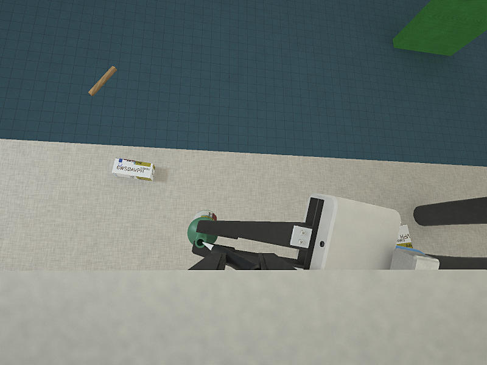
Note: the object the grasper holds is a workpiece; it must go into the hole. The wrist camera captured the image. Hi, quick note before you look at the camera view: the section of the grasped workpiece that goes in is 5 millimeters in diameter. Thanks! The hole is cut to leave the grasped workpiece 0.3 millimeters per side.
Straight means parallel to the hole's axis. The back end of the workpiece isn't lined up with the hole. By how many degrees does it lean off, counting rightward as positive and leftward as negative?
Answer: +24°
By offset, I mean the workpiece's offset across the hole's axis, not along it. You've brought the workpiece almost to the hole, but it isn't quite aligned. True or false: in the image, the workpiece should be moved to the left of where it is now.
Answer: True
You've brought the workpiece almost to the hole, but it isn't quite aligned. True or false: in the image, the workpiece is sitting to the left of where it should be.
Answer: False
